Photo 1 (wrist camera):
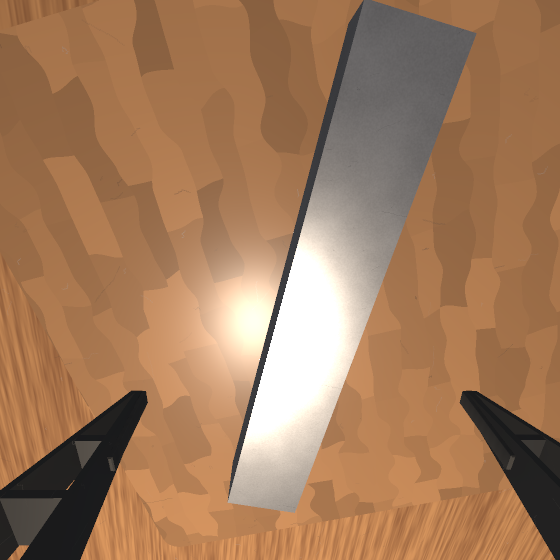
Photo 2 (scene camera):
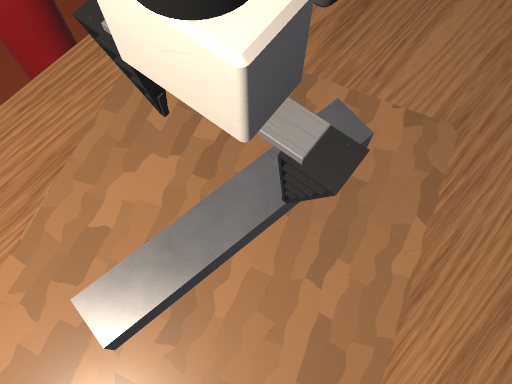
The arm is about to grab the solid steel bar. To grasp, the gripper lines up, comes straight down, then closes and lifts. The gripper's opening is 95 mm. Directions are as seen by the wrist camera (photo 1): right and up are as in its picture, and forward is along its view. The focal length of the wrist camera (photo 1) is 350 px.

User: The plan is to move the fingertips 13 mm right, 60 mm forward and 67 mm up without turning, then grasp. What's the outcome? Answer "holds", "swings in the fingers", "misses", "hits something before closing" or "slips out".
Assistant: swings in the fingers
